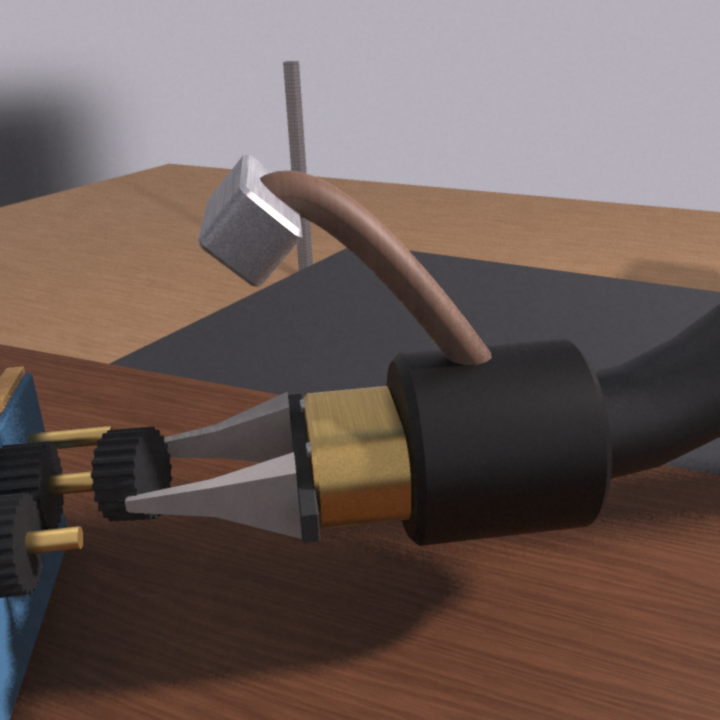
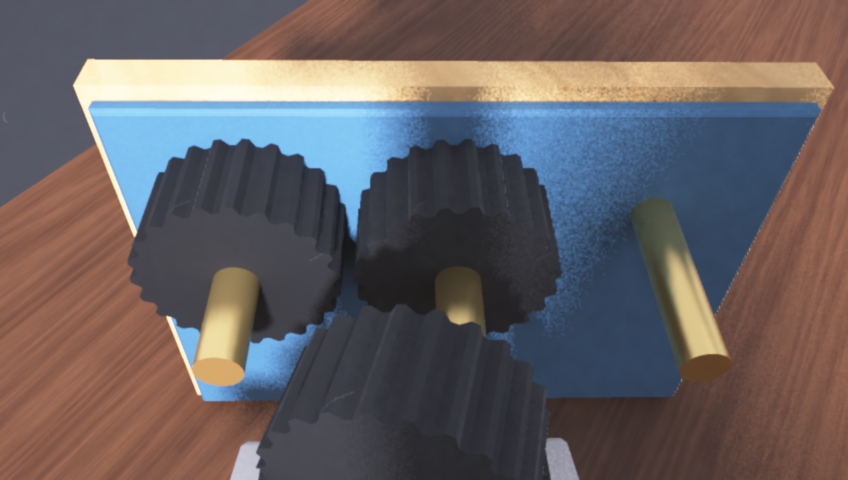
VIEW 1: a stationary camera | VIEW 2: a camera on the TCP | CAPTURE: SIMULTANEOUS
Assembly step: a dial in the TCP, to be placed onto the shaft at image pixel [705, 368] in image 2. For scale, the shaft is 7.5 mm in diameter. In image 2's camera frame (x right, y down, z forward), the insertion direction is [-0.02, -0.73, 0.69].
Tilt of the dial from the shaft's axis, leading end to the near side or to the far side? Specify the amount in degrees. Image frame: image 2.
10° to the far side
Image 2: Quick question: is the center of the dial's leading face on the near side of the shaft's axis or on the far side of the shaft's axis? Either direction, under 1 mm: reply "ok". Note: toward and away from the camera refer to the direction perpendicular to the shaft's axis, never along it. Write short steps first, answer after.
Image 2: leading end at (421, 395), shaft at (705, 368)
Image 1: leading end at (113, 475), shaft at (112, 434)
Let g be the gap along the axis, d the offset away from image 2's camera, and s the offset to the right in image 2
s ≈ -39.6 mm
In image 2 it looks -5.6 mm out along the axis: 0.86 g + 0.49 d + 0.1 s = -5.6
In image 1 it looks 14.9 mm across the axis (down is positive): 0.73 d - 0.68 s = 14.9
Solving: g = 7.5 mm, d = -16.5 mm
Answer: Near side
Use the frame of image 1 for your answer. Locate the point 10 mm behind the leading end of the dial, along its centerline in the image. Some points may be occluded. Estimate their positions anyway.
(138, 473)
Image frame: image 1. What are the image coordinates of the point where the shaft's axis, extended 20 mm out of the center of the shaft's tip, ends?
(160, 430)
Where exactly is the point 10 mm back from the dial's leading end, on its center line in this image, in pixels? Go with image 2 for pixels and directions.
(403, 459)
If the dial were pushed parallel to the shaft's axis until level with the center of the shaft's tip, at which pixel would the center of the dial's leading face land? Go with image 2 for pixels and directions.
(420, 348)
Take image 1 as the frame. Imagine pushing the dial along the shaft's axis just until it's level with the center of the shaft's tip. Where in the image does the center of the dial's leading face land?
(92, 477)
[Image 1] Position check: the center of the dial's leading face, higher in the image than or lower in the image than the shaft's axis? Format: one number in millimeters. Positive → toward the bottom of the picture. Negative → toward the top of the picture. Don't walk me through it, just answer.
+15.9
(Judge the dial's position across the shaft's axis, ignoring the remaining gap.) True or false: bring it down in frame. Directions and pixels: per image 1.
False
